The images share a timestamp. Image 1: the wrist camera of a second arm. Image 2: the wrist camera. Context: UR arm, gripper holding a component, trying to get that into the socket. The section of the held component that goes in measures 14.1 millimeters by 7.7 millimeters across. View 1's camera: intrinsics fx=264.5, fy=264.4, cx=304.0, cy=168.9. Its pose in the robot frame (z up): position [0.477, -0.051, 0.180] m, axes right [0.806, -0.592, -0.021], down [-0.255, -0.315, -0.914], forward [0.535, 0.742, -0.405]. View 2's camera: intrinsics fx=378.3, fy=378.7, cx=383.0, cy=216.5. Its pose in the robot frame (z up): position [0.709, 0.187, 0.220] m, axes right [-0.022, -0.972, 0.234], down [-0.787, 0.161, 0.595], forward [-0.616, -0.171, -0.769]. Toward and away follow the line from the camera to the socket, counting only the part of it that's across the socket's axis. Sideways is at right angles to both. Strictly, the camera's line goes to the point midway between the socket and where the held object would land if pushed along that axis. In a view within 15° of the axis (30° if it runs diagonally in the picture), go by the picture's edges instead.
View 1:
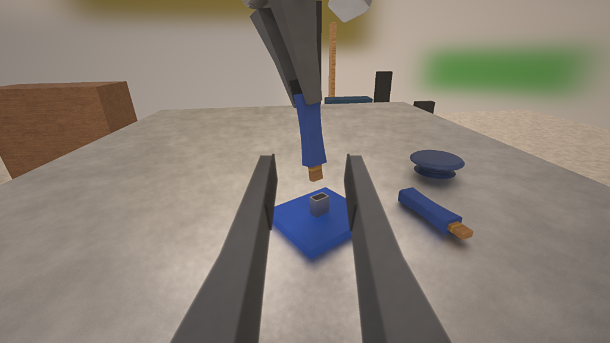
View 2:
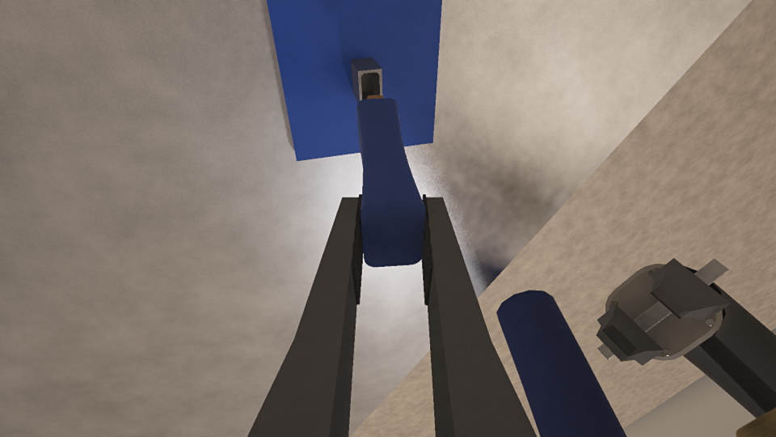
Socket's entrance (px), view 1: [319, 196]
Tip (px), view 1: [316, 179]
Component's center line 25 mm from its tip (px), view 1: [313, 157]
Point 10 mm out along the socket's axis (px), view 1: [319, 188]
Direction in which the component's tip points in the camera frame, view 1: [0.12, 0.95, 0.28]
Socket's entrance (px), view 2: [370, 88]
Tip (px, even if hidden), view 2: [375, 109]
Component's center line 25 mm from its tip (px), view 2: [378, 132]
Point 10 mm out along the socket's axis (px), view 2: [375, 95]
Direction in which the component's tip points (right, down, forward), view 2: [-0.07, -0.61, 0.79]
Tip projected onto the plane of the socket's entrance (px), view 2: [366, 93]
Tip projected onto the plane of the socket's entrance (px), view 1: [316, 196]
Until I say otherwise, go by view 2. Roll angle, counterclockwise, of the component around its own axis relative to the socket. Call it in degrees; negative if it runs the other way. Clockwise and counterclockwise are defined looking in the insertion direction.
0
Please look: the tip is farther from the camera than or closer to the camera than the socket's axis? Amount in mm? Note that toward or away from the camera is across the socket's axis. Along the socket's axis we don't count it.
1 mm farther
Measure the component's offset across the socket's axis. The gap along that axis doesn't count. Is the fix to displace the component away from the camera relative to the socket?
No
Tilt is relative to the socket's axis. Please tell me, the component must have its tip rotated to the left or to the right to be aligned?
To the left.
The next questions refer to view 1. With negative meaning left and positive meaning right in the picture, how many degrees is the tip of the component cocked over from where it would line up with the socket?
6°
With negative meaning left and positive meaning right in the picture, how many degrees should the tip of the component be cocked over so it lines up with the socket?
-6°
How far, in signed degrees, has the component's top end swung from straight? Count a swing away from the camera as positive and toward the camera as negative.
+7°
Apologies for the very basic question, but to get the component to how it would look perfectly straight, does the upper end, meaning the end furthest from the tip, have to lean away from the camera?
No
